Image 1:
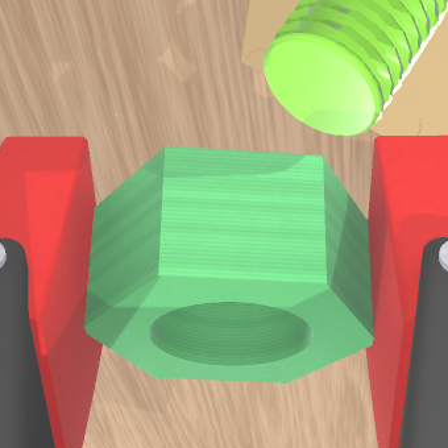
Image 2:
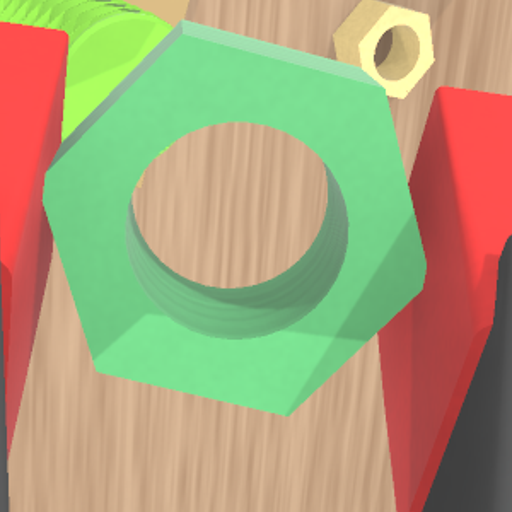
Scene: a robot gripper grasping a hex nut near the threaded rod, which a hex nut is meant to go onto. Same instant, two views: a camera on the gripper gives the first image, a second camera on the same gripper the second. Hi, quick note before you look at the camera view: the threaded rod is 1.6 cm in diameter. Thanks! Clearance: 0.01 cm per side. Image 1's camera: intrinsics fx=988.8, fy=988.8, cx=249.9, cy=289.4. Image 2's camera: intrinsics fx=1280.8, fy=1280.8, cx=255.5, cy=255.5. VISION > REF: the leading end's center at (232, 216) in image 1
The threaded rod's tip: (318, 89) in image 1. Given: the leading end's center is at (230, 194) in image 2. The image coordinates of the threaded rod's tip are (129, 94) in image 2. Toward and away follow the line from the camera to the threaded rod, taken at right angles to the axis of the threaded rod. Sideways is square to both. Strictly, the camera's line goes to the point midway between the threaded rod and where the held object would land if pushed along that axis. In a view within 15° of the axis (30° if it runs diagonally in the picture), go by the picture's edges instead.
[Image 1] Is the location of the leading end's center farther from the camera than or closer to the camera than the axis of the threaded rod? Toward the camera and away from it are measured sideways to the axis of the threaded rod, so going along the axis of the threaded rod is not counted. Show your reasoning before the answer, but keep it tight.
Image 1: leading end at (232, 216), threaded rod at (318, 89)
Image 2: leading end at (230, 194), threaded rod at (129, 94)
Let g be the gap along the axis, d the offset away from image 1's camera, and s the offset to the right in image 1
s ≈ 0.0 mm
In image 1 it looks 15.7 mm out along the axis: 0.8 g + 0.6 d = 15.7
In image 2 it looks 3.1 mm across the axis (down is positive): -1.0 d + 0.09 s = 3.1
Solving: g = 21.9 mm, d = -3.1 mm
Answer: closer
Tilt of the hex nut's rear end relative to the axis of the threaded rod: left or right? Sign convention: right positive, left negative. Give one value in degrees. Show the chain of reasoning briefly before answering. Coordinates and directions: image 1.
Leading end at (232, 216)
10 mm back along its center line: (231, 303)
If it were straight, that would be at (183, 288)
The difference has a component of 47.6 px right
At about 9.94 px/mm, that's 47.6 / 9.94 = 4.8 mm
Its rear end leans asin(4.8 / 10) = 29° that way, so its leading end points left
Answer: 29
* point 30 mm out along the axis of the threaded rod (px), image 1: (186, 283)
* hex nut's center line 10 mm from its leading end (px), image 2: (235, 221)
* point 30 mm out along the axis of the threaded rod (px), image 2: (299, 190)
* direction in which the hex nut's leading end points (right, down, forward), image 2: [-0.06, -0.25, 0.97]
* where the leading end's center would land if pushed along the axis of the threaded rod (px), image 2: (115, 122)
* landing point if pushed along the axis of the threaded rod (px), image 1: (328, 76)
